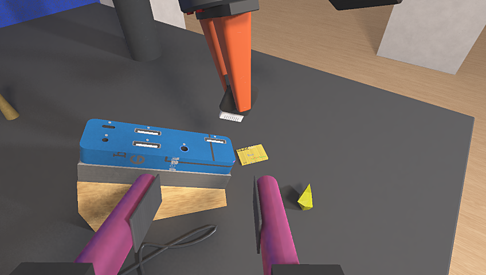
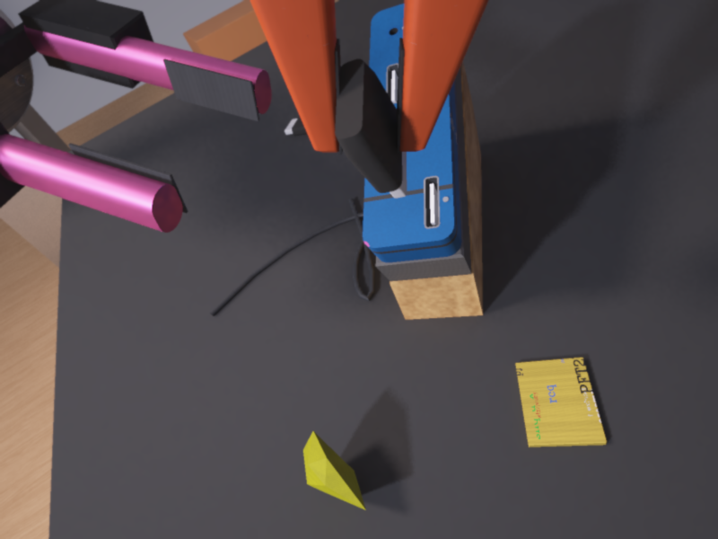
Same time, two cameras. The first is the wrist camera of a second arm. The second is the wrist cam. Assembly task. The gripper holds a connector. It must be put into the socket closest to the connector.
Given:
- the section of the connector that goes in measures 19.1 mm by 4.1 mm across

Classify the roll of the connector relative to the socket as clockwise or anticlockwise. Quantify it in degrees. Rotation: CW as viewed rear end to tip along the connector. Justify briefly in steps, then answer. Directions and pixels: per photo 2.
Across its tip, its midline runs from (393, 170) to (406, 167)
Matched to the socket, that would run from (393, 170) to (406, 167)
So it's rolled about 0°
Final answer: 0°
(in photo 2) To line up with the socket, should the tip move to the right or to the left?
Right
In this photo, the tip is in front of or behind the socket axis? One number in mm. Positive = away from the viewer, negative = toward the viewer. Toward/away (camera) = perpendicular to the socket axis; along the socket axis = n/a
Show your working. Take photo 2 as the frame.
Photo 2: tip at (400, 168), socket at (431, 201)
Photo 1: tip at (229, 118), socket at (215, 140)
Let g be the gap along the axis, d the offset away from photo 2's camera, and s the offset to the right in photo 2
s ≈ -4.1 mm
In photo 2 it looks 12.7 mm out along the axis: 0.52 g + 0.85 d + 0.02 s = 12.7
In photo 1 it looks 21.1 mm out along the axis: 0.78 g - 0.43 d + 0.45 s = 21.1
Solving: g = 28.2 mm, d = -2.2 mm
Final answer: -2.2
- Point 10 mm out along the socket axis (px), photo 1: (218, 132)
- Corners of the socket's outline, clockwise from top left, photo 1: (204, 137), (225, 140), (226, 143), (205, 140)
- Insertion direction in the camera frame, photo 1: [-0.35, 0.73, 0.58]
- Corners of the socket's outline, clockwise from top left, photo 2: (425, 178), (437, 176), (438, 225), (425, 227)
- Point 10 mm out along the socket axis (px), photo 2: (424, 187)
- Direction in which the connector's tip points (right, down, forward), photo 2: [0.43, 0.30, 0.85]
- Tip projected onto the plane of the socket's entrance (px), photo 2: (423, 212)
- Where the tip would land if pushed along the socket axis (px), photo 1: (219, 143)
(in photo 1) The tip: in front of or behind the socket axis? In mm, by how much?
In front, 1.4 mm
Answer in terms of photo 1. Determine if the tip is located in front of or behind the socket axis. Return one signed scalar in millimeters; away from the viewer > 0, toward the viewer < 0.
-1.4
